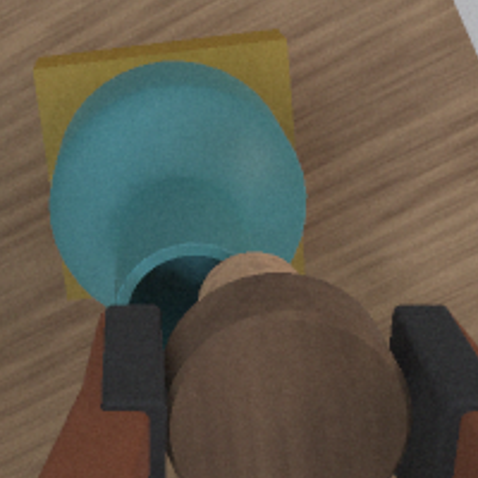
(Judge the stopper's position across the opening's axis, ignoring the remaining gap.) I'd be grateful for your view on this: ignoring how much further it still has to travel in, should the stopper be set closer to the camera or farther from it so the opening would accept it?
farther

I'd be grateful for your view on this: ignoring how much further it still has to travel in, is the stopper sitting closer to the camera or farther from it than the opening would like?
closer

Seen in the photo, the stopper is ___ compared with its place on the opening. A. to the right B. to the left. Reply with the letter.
A

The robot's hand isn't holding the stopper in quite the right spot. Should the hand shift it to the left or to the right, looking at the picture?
It should shift it to the left.
